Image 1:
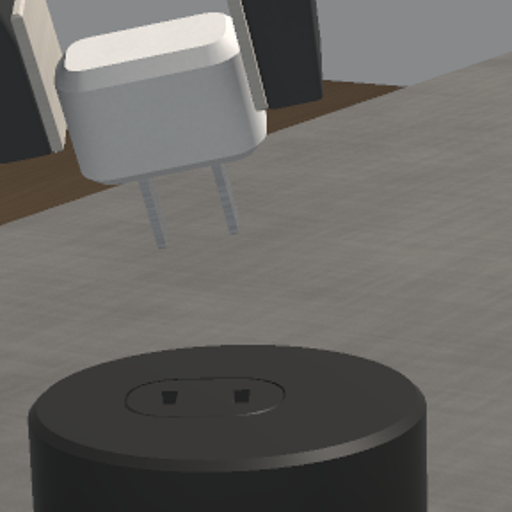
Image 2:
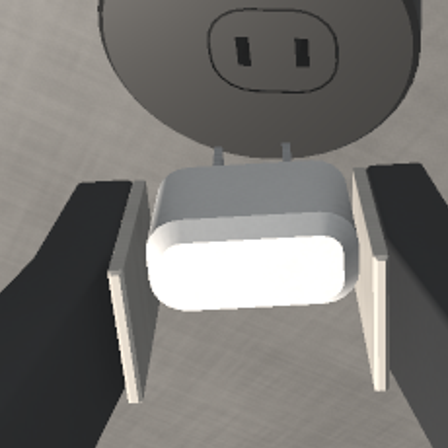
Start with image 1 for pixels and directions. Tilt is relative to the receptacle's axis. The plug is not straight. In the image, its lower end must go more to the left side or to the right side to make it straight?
left
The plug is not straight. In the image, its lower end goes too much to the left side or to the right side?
right
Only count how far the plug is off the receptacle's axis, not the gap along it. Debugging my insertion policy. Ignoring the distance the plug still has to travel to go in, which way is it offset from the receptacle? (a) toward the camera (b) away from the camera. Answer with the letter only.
b
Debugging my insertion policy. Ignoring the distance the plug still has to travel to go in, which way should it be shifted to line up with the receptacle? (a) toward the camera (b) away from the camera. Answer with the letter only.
a
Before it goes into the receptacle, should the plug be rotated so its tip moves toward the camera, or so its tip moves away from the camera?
It should be rotated so its tip moves toward the camera.
